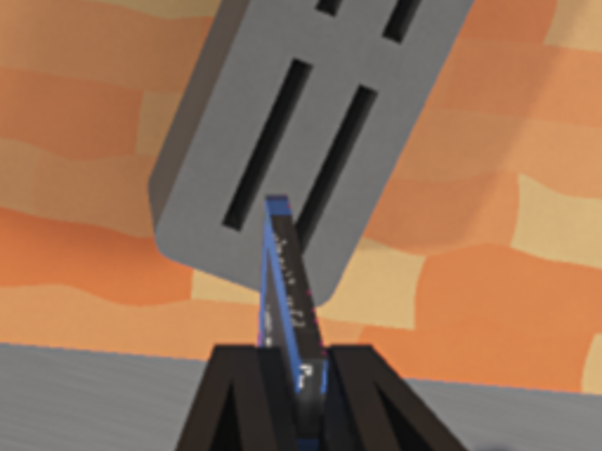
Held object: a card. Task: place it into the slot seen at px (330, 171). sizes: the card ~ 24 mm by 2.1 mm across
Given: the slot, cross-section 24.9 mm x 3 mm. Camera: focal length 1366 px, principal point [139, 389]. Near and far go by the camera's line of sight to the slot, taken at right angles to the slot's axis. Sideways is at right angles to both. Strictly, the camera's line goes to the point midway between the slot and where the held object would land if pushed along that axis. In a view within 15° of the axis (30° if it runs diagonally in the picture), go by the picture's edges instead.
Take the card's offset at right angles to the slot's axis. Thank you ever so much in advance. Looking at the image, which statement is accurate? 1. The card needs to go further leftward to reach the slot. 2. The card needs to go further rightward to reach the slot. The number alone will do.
2

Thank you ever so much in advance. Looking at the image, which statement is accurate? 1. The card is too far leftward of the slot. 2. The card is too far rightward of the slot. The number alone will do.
1

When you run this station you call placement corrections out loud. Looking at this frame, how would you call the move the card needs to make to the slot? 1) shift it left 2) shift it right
2

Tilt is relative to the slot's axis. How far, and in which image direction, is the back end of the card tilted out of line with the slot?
4° to the left

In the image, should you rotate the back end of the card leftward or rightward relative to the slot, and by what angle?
Rightward, 4°

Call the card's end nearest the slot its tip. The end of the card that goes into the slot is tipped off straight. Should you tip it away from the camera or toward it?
away

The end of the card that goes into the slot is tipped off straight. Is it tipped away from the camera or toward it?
toward

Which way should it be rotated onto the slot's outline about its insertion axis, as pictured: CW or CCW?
CW

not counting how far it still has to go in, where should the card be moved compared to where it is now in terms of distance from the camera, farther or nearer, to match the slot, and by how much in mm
farther, 9 mm

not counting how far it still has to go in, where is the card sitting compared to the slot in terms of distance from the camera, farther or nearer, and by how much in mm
nearer, 9 mm
